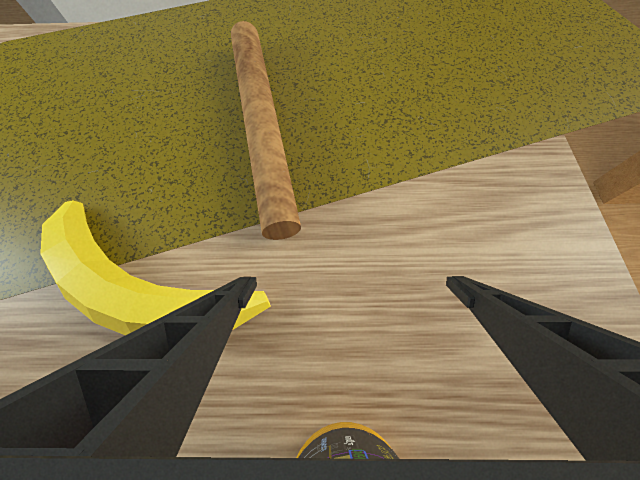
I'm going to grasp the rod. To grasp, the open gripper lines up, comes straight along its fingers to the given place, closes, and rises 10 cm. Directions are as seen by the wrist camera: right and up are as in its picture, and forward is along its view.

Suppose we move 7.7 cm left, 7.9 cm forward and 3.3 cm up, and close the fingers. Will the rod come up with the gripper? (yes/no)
no

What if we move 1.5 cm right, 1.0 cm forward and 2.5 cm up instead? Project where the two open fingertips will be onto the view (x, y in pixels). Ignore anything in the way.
[296, 221] and [469, 219]

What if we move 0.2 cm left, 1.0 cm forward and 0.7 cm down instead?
[257, 294] and [429, 293]
